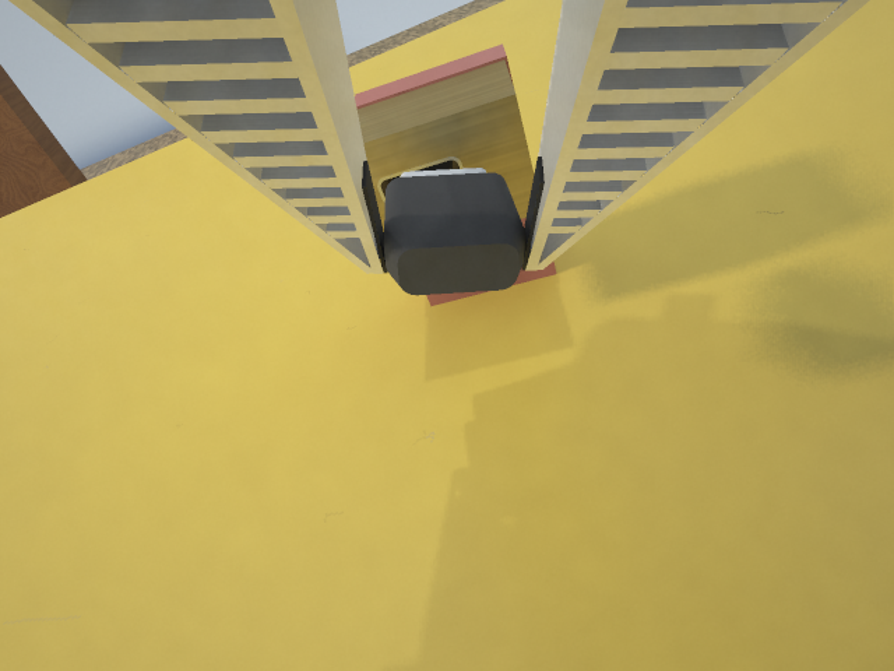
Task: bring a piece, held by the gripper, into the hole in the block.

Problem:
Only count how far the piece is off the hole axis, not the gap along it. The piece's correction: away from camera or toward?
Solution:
Away from the camera.
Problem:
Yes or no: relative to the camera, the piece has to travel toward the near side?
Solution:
No
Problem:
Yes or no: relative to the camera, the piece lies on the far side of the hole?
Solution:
No
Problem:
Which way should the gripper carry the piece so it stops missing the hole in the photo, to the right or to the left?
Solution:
It should carry it to the left.
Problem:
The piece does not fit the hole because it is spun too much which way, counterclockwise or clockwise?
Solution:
clockwise
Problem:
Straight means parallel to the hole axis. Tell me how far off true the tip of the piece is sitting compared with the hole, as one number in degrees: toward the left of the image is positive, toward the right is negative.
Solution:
4°
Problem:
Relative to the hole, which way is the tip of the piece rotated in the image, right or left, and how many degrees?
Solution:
Left, 4 degrees
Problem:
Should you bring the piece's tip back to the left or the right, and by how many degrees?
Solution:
The right, 4°
